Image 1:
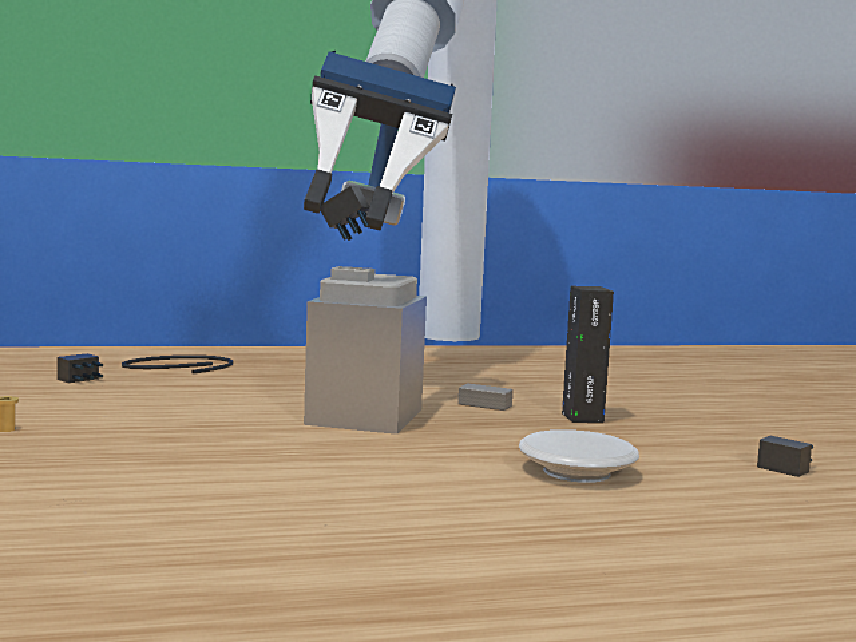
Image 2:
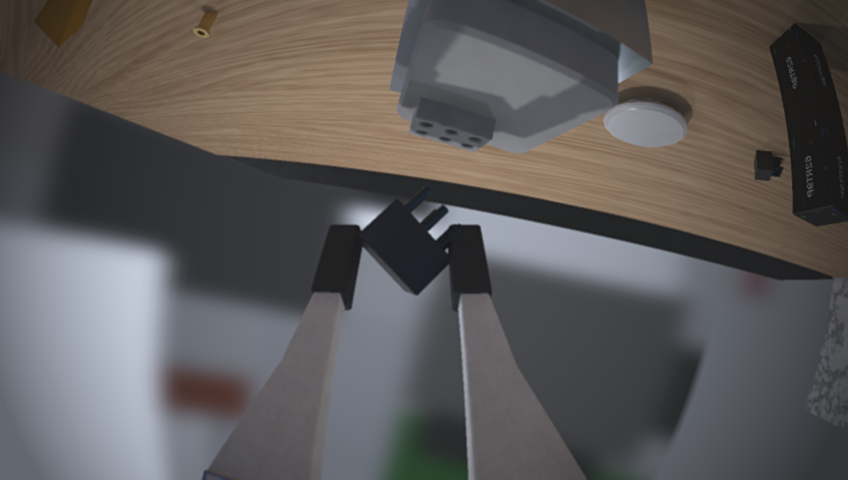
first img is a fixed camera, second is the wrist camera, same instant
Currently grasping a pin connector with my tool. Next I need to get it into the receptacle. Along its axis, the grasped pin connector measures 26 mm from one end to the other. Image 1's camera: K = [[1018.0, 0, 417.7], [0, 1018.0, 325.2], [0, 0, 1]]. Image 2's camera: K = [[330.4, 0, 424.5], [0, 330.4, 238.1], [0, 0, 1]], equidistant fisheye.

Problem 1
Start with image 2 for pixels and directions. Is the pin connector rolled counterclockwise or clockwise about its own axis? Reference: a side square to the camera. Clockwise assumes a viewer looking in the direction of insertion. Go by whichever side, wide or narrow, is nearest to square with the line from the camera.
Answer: Clockwise

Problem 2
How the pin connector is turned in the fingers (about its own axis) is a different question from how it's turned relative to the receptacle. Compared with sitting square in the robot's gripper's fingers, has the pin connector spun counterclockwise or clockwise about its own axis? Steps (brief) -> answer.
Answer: Across its leading end, its midline runs from (423, 189) to (459, 230)
Square in the fingers, that would run from (421, 193) to (461, 228)
So it's rolled about 21° clockwise
Answer: Clockwise

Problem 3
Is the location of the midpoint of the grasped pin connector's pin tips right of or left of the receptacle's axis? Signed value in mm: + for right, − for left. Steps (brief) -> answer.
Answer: Leading end at (441, 210), receptacle at (448, 136)
Gap along the axis ≈ 23.3 mm
Pushed straight in, it lands at (456, 145)
Its miss has a component of 9.7 px right
Scale that way ≈ 3.01 px/mm
Offset = 9.7 / 3.01 = 3.2 mm
Answer: 3.2

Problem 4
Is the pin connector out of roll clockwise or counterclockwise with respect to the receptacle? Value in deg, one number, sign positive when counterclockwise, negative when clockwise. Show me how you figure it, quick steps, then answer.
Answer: Across its leading end, its midline runs from (423, 189) to (459, 230)
Matched to the receptacle, that would run from (422, 190) to (459, 230)
So it's rolled about 2° clockwise
Answer: -2

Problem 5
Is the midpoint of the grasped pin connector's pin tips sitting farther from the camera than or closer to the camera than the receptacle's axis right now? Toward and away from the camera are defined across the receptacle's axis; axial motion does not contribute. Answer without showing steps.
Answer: Farther

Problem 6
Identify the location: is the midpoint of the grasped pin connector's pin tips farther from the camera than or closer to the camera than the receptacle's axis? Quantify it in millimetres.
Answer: 6.7 mm farther

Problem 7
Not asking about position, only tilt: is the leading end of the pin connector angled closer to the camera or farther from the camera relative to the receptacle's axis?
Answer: Farther
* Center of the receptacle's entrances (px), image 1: (353, 268)
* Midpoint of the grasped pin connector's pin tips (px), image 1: (358, 232)
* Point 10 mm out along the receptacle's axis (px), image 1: (353, 252)
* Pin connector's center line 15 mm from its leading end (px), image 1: (347, 212)
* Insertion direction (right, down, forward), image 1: [-0.04, 0.99, 0.15]
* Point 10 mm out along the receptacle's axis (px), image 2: (441, 165)
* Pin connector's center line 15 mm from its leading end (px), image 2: (409, 241)
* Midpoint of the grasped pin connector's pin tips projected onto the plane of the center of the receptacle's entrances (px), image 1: (357, 269)
